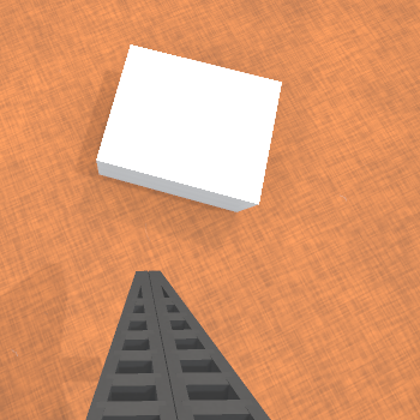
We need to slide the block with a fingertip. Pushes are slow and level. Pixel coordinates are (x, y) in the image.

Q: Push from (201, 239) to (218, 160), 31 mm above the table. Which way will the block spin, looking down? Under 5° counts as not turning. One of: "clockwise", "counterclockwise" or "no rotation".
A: counterclockwise
